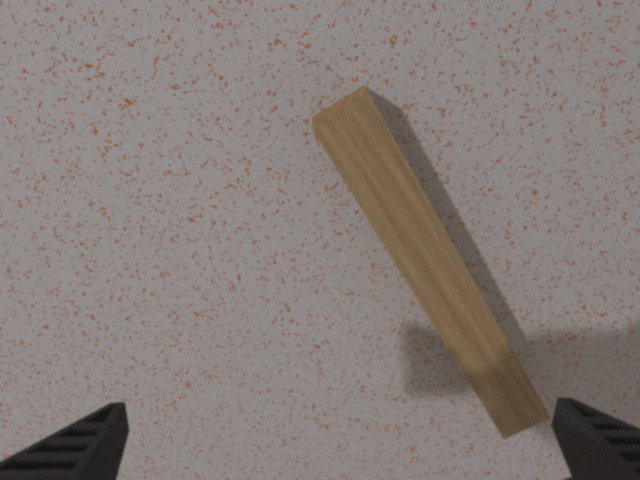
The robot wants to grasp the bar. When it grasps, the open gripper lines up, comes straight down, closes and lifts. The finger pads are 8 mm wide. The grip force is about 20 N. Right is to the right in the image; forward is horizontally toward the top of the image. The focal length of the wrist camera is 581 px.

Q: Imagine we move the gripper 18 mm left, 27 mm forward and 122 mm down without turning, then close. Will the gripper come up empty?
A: Yes

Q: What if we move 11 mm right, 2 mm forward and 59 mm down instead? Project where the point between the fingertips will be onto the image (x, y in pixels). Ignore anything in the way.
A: [363, 283]

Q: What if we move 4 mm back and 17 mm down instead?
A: [339, 381]
